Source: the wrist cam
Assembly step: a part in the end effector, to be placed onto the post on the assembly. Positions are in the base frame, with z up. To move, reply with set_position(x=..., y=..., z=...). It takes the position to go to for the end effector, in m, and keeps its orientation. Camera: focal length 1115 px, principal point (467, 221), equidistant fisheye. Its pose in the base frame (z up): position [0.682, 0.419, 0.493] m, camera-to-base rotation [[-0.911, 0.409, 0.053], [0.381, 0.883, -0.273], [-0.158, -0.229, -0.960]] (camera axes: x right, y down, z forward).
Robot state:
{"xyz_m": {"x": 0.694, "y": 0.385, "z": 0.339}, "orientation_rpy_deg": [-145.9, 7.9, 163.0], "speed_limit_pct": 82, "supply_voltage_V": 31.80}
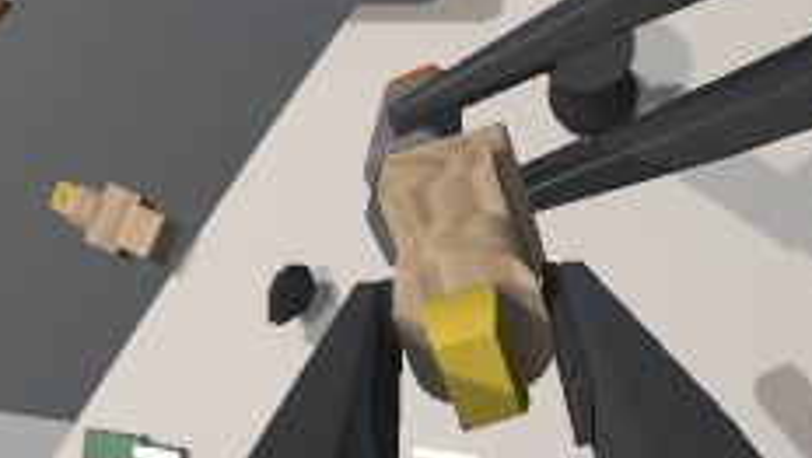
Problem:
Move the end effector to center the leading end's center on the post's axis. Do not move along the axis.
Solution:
set_position(x=0.705, y=0.386, z=0.338)

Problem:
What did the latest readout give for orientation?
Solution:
[-145.9, 7.9, 163.0]

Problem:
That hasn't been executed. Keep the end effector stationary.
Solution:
set_position(x=0.694, y=0.385, z=0.339)
